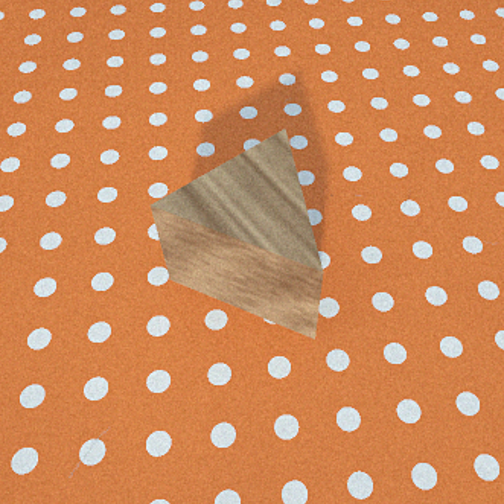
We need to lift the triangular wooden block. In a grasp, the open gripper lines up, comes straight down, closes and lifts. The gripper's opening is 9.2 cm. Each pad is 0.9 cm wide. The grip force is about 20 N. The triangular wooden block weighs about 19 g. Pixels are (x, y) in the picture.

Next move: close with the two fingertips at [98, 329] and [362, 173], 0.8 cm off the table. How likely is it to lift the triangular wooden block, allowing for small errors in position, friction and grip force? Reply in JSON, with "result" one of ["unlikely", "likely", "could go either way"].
{"result": "could go either way"}
